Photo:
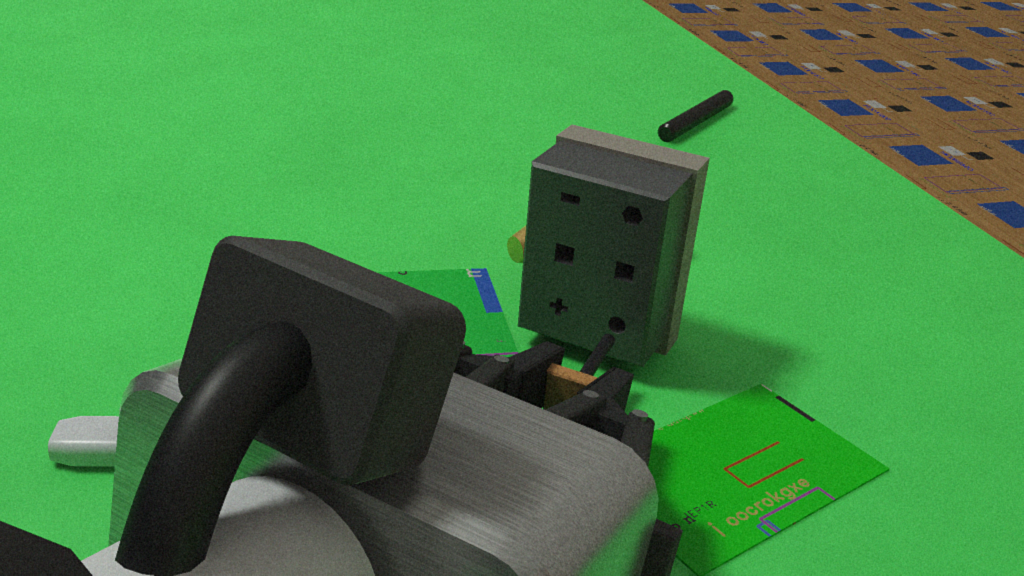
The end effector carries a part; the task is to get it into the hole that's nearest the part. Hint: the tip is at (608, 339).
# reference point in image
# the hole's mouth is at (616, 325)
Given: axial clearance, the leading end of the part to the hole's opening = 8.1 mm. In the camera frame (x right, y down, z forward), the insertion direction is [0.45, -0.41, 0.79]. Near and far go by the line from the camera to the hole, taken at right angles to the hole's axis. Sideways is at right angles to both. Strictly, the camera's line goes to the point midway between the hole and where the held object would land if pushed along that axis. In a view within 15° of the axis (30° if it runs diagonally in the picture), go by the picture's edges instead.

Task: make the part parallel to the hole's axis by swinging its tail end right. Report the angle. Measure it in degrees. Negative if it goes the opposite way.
-4
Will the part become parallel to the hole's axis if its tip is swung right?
yes
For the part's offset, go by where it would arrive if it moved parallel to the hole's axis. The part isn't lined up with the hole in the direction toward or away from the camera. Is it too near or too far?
Too far
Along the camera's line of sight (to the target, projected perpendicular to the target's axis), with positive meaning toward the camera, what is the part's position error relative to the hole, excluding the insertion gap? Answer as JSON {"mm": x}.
{"mm": -0.9}
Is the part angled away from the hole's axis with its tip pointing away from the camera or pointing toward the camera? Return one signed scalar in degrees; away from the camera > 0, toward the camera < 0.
-1
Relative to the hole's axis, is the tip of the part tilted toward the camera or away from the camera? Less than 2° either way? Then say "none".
none
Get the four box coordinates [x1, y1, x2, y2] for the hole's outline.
[608, 316, 625, 333]
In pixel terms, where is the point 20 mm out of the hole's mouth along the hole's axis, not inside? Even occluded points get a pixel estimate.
(594, 352)
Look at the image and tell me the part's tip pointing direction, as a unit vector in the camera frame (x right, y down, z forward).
[0.41, -0.47, 0.78]
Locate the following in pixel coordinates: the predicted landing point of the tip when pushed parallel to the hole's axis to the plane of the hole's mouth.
(617, 328)
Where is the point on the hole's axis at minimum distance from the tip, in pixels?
(607, 335)
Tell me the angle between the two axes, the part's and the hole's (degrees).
4°
